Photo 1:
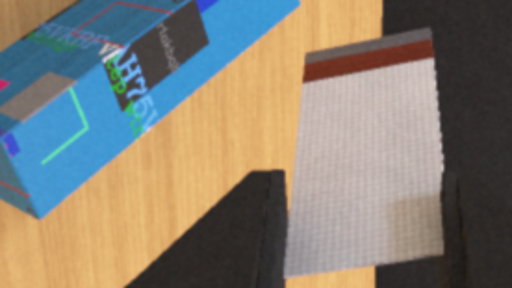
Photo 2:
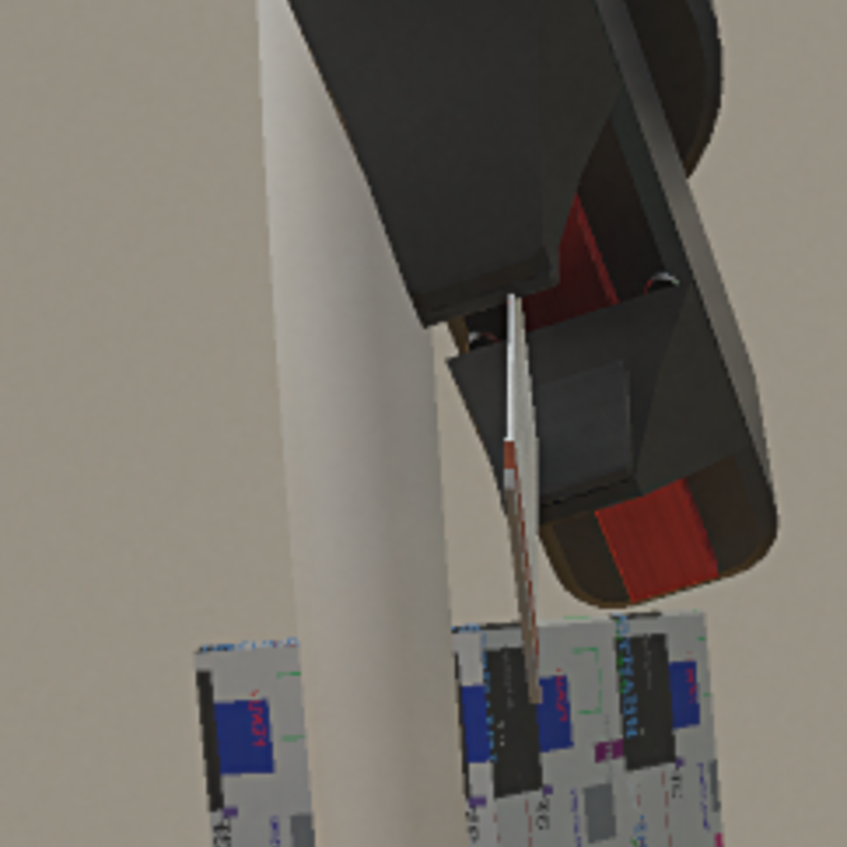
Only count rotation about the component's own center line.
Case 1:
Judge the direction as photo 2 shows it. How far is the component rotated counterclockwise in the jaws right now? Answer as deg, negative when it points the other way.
-15
